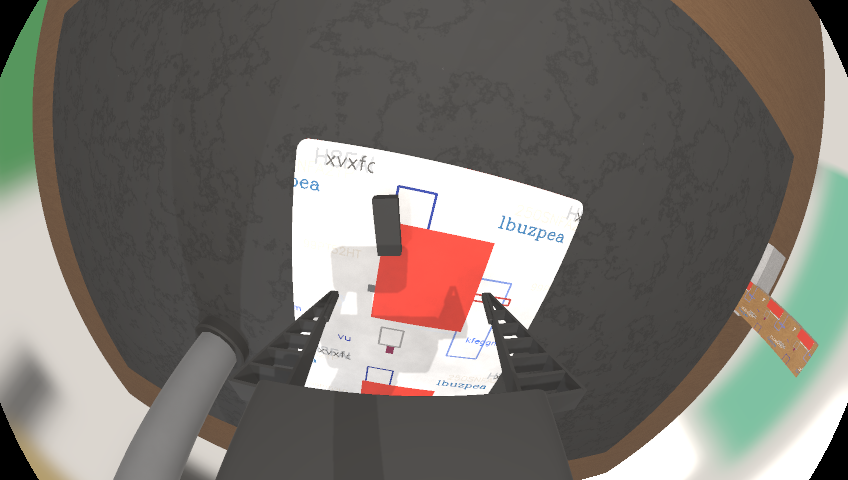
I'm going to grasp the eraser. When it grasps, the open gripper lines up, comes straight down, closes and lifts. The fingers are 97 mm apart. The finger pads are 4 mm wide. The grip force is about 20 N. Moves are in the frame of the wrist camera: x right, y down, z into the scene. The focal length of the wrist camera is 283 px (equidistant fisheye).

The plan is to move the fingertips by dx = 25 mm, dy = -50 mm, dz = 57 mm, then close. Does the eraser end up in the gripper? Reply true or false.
false
